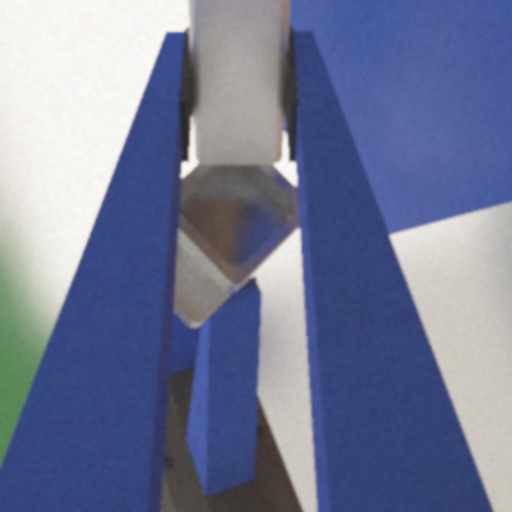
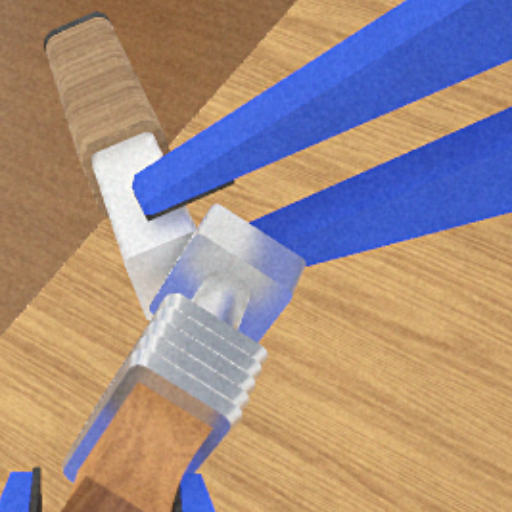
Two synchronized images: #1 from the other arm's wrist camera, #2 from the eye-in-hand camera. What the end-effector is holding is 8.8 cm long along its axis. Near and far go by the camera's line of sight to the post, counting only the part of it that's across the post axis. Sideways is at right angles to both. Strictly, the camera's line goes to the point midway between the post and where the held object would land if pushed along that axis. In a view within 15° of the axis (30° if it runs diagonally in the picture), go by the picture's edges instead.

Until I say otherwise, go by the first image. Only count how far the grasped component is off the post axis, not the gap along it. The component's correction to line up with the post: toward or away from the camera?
Away
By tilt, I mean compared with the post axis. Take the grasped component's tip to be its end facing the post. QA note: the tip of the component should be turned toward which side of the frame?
Left
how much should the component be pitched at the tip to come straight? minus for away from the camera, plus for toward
-28°
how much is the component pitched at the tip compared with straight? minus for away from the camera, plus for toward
+28°
